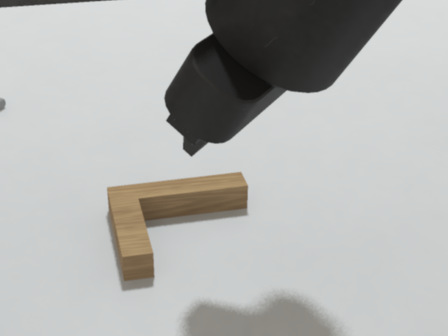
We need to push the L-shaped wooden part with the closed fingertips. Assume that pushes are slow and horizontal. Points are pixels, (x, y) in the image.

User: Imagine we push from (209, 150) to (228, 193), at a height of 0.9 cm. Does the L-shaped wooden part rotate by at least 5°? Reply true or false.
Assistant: true
